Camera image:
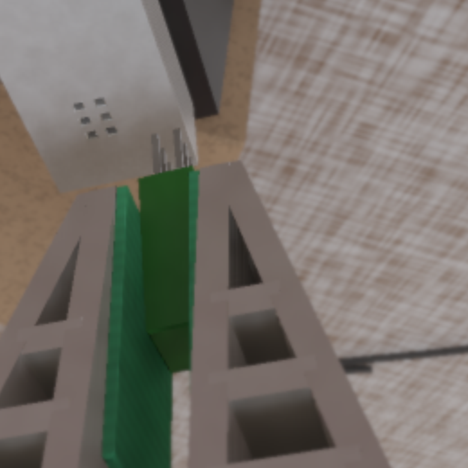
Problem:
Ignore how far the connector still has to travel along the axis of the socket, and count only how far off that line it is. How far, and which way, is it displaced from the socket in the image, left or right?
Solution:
8.7 mm right
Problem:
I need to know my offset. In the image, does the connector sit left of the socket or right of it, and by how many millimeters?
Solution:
Right of it, 8.7 mm
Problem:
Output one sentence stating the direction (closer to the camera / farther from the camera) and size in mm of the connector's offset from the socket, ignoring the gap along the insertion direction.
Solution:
The connector is 2.6 mm closer to the camera.
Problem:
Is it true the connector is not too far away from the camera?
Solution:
Yes
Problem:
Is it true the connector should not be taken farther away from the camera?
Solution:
No
